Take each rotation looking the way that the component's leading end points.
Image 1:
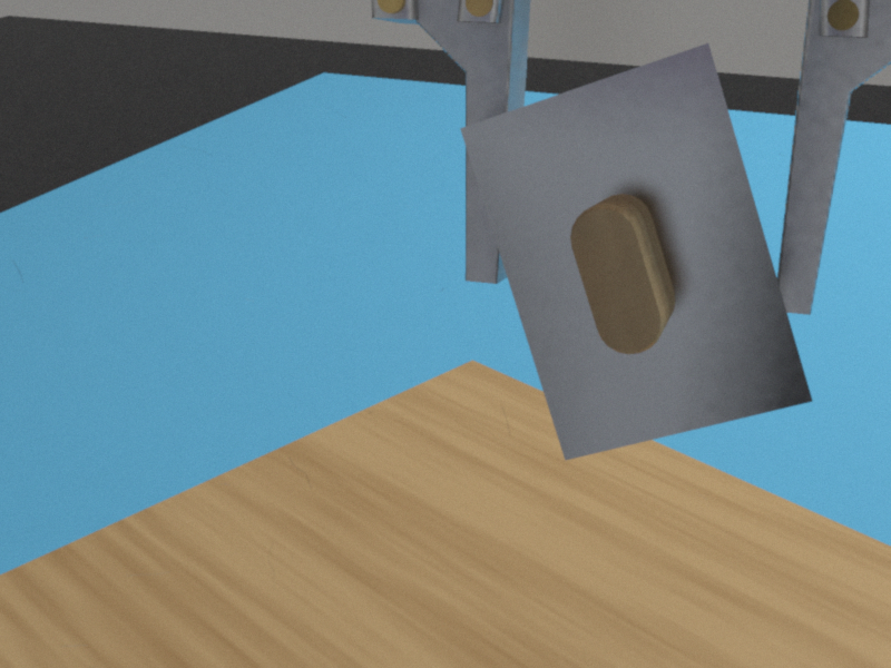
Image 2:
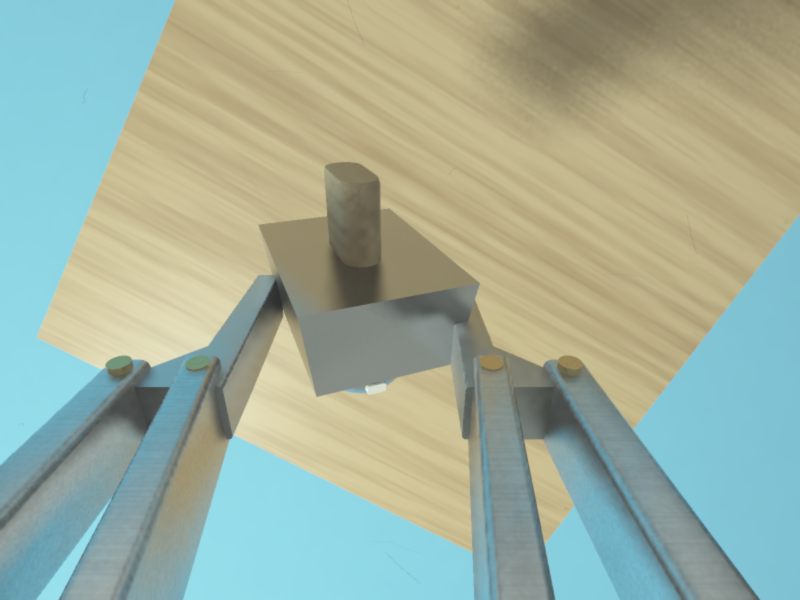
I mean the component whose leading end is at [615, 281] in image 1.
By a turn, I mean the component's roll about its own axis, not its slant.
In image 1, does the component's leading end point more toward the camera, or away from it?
Toward

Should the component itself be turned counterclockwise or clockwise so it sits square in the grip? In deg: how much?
Counterclockwise, 22°
